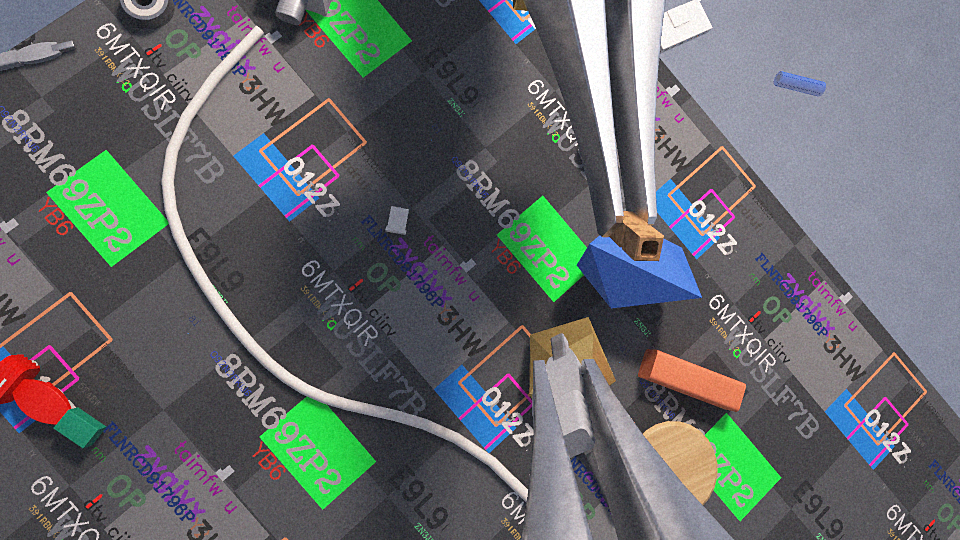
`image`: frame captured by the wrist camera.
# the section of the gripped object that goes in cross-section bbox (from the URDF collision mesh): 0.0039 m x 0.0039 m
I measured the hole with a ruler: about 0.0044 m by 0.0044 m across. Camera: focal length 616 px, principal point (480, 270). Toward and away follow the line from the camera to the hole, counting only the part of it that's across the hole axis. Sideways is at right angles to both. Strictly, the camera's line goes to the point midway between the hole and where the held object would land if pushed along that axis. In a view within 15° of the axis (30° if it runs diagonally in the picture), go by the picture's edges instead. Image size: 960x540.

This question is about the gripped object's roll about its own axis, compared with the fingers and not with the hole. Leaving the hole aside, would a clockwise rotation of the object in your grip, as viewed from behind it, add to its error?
No
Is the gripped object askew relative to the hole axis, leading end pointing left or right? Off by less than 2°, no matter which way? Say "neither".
Right
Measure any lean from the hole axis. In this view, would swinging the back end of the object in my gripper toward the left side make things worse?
Yes
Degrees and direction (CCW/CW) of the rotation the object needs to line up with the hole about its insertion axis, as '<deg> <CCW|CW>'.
36 CW
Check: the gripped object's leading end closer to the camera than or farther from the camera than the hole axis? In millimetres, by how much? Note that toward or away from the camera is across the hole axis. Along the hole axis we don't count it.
Farther, 3.7 mm
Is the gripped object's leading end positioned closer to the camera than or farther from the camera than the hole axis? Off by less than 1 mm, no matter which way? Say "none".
Farther
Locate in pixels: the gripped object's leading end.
(559, 340)
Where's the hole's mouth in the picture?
(649, 249)
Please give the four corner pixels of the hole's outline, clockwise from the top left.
(643, 241), (659, 241), (655, 256), (640, 256)
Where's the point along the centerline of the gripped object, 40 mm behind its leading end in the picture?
(573, 436)
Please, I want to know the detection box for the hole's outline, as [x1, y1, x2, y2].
[640, 241, 659, 256]
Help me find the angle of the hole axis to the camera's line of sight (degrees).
32°
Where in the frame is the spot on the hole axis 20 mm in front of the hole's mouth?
(684, 278)
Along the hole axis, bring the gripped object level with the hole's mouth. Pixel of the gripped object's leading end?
(556, 336)
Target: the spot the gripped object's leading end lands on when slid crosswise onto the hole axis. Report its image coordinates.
(653, 252)
